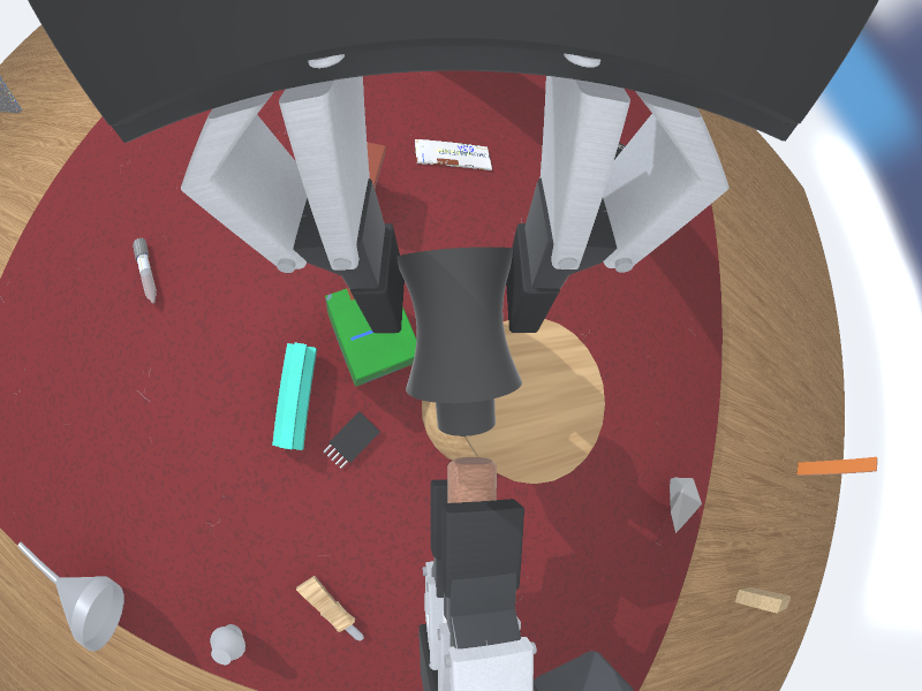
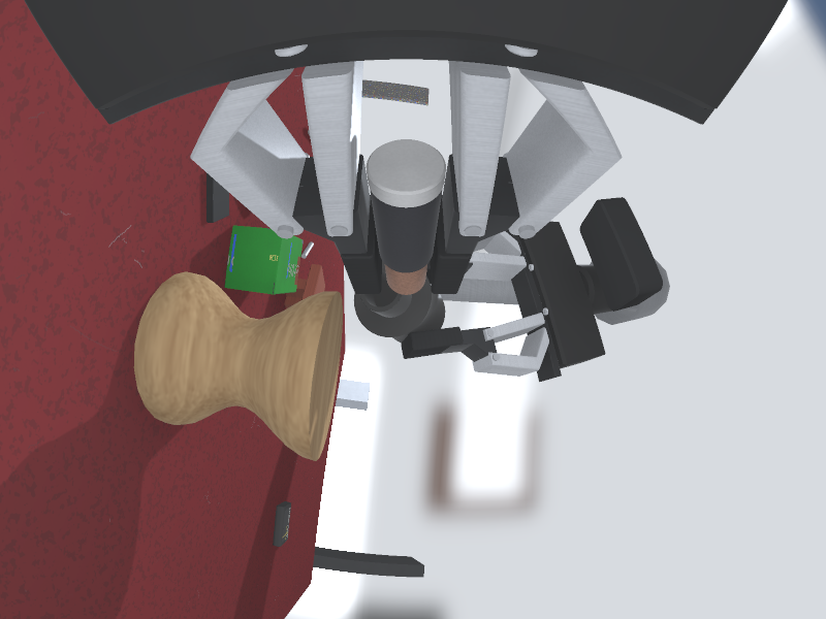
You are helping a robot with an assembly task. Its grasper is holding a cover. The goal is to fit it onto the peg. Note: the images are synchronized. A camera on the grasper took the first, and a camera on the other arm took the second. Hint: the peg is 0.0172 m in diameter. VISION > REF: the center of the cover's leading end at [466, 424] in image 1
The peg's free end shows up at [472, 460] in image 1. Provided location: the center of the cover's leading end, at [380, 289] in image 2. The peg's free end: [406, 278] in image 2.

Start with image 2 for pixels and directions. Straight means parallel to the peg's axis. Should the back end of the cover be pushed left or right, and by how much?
Left, 15.9°
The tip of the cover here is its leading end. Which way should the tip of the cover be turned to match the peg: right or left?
Right
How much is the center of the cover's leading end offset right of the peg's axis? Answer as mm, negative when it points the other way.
-12.0
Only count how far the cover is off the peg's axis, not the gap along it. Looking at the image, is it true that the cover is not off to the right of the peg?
Yes
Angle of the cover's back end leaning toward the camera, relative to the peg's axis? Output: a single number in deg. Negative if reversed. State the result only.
-6.1
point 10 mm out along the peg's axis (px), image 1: [473, 432]
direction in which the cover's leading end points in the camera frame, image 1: [0.07, 0.98, 0.17]
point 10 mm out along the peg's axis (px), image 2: [406, 287]
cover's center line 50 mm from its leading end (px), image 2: [407, 308]
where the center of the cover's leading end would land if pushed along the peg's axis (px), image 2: [379, 278]
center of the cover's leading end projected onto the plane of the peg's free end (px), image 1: [466, 454]
